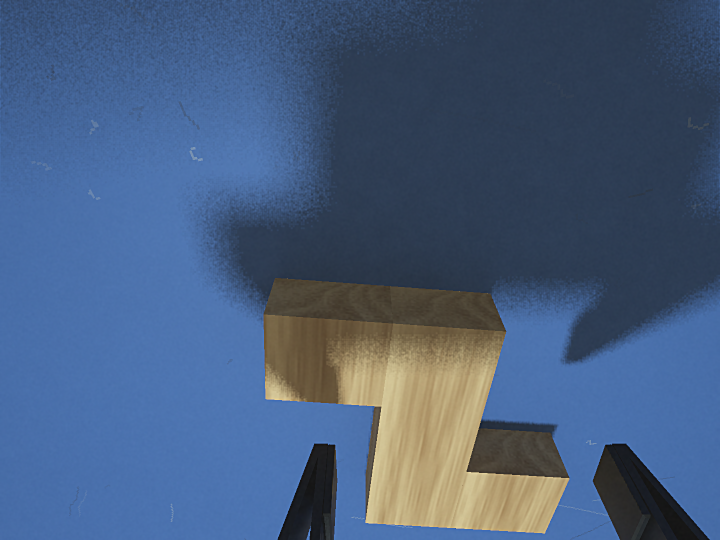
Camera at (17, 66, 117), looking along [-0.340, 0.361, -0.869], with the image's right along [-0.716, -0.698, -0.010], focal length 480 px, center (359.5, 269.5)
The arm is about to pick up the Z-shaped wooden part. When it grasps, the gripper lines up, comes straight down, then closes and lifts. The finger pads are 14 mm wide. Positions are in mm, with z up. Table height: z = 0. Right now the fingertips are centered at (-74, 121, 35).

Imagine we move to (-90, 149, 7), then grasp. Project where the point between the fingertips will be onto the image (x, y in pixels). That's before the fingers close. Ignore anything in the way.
(418, 453)

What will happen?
A finger hits the Z-shaped wooden part on the way in.

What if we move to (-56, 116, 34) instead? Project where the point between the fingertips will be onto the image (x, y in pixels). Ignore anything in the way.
(433, 414)

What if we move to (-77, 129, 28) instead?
(446, 460)

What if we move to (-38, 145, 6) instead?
(310, 360)

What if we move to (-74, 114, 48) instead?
(500, 493)

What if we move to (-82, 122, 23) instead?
(472, 442)
